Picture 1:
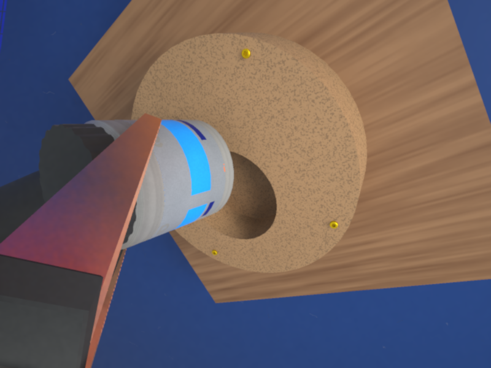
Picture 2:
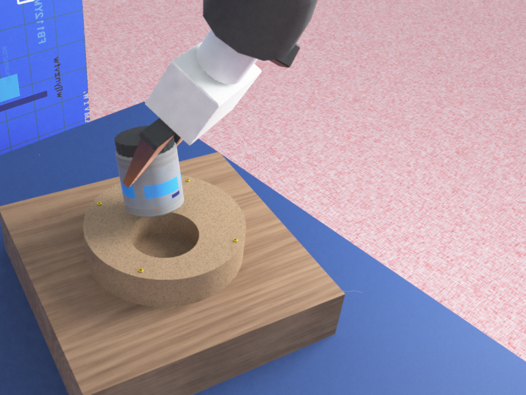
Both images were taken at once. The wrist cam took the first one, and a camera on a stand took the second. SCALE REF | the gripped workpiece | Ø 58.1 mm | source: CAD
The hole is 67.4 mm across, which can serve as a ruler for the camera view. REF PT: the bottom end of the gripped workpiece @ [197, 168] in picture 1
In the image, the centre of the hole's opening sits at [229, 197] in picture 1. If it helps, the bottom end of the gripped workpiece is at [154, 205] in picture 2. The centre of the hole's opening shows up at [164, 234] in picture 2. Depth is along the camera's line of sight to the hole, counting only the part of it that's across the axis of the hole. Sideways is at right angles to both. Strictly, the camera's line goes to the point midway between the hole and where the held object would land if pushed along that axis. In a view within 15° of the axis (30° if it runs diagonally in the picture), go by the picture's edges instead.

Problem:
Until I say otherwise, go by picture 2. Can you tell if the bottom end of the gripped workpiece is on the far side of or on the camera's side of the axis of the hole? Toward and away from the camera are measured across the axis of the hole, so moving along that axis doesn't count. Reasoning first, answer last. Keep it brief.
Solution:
Picture 2: leading end at [154, 205], hole at [164, 234]
Picture 1: leading end at [197, 168], hole at [229, 197]
Let g be the gap along the axis, d the offset away from picture 2's camera, and s the offset to the right in picture 2
s ≈ -9.8 mm
In picture 2 it looks 28.4 mm out along the axis: 0.75 g + 0.66 d + 0.01 s = 28.4
In picture 1 it looks 1.4 mm out along the axis: 0.66 g - 0.51 d - 0.55 s = 1.4
Solving: g = 14.5 mm, d = 26.6 mm
Final answer: Far side
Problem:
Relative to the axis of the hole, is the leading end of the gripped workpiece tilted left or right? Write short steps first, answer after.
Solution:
Leading end at [154, 205]
30 mm back along its center line: [150, 177]
If it were straight, that would be at [155, 181]
The difference has a component of 4.7 px left
At about 1.05 px/mm, that's 4.7 / 1.05 = 4.5 mm
Its back end leans asin(4.5 / 30) = 9° that way, so its leading end points right
Final answer: Right
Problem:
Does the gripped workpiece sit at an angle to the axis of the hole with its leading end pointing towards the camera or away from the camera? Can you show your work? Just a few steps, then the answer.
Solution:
If it were straight, the gripped workpiece would be seen about 51° from end-on
It's seen about 65° from end-on
Its back end leans 65 - 51 = 14° away from the camera, so its leading end points towards the camera
Final answer: Towards
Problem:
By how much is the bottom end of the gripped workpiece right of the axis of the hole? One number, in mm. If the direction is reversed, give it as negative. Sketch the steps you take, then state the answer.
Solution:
Leading end at [154, 205], hole at [164, 234]
Gap along the axis ≈ 14.5 mm
Pushed straight in, it lands at [154, 216]
Its miss has a component of 10.0 px left
Scale that way ≈ 1.02 px/mm
Offset = 10.0 / 1.02 = 9.8 mm
Final answer: -9.8
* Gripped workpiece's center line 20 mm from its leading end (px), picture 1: [172, 173]
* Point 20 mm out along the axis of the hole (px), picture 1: [214, 212]
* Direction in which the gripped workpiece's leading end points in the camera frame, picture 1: [0.57, -0.19, 0.80]
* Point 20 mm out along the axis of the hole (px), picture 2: [164, 218]
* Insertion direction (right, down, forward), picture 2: [-0.10, 0.78, 0.62]
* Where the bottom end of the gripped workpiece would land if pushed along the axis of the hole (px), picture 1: [210, 159]
